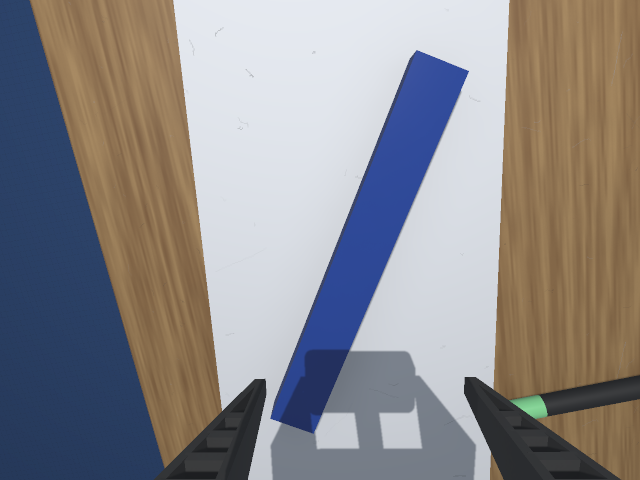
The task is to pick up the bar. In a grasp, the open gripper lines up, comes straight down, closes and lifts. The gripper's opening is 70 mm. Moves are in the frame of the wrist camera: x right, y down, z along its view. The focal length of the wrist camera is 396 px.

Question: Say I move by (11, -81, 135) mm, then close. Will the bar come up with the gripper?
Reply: No
